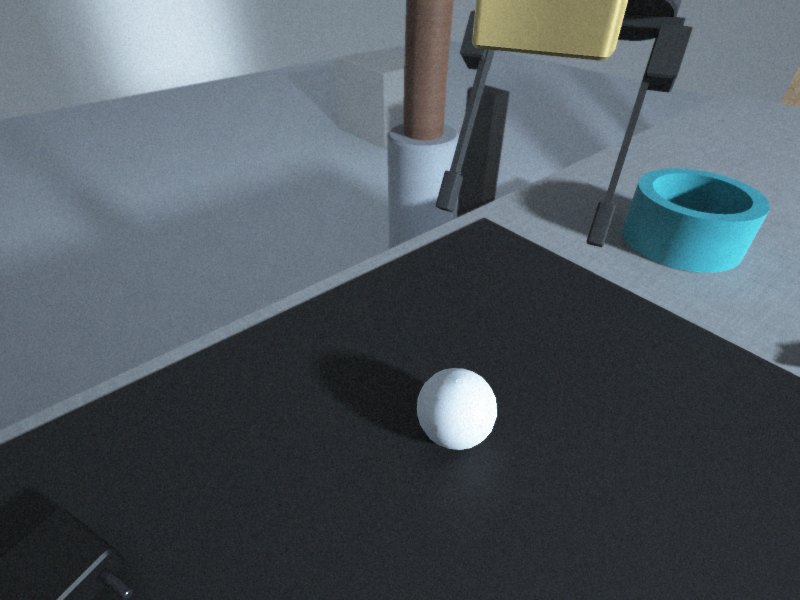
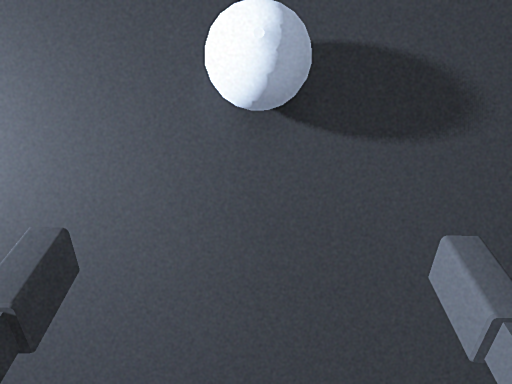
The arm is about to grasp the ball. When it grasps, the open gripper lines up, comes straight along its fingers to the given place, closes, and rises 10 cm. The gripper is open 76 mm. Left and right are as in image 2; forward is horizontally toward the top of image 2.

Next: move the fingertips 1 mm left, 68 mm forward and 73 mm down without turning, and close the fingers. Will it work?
Yes

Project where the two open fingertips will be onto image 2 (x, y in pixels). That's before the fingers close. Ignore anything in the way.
[157, 64] and [346, 68]

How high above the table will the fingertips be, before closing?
24 mm

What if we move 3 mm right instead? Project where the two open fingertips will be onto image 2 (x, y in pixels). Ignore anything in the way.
[90, 249] and [448, 257]

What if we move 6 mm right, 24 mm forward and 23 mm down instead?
[137, 153] and [415, 159]
